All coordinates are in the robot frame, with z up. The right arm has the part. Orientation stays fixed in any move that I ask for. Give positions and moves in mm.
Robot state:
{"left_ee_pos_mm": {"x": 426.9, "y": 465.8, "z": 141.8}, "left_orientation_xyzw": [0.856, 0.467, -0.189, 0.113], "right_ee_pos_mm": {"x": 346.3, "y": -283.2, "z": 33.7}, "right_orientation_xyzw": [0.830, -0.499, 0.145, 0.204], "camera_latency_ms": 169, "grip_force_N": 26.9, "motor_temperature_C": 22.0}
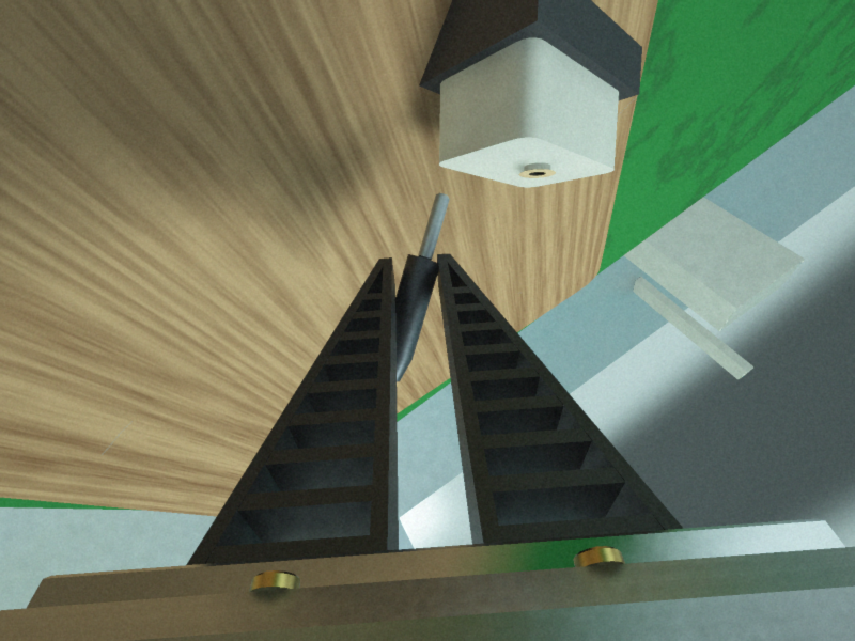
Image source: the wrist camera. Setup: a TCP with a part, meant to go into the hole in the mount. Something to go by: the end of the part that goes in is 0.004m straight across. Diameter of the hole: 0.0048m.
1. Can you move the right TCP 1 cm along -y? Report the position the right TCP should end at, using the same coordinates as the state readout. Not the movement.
{"x": 346.3, "y": -293.2, "z": 33.7}
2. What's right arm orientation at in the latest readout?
[0.830, -0.499, 0.145, 0.204]
